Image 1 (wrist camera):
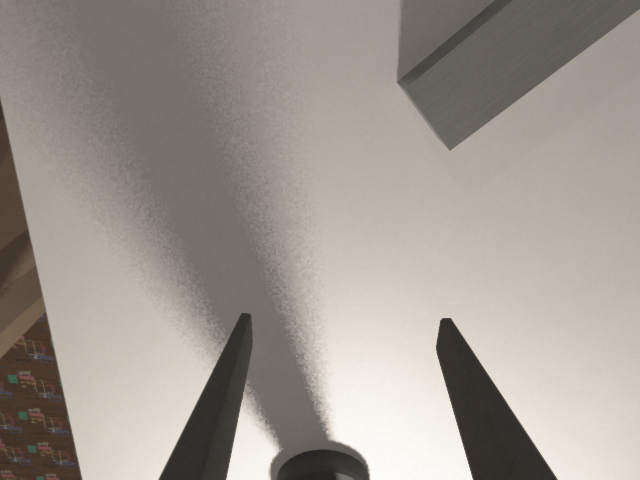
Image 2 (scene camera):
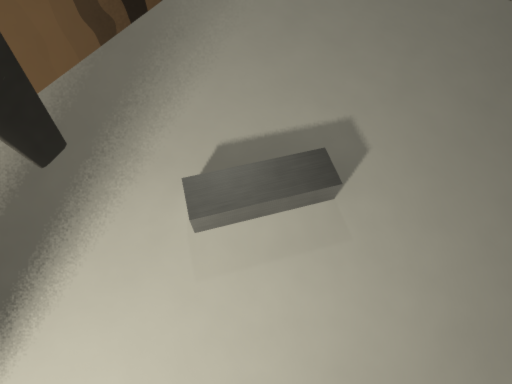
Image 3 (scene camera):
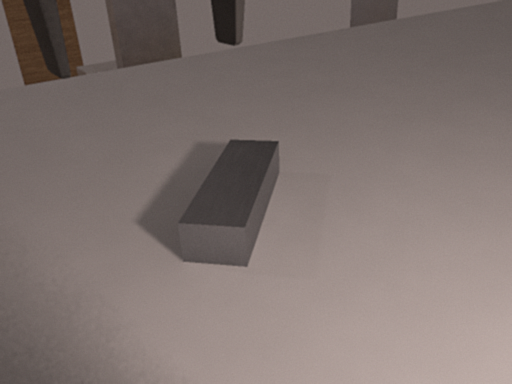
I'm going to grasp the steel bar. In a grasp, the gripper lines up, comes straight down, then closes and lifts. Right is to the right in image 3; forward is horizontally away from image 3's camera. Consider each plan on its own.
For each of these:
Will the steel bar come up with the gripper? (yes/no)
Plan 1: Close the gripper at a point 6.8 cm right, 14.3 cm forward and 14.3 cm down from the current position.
no
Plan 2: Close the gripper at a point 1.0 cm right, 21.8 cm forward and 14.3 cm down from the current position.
no
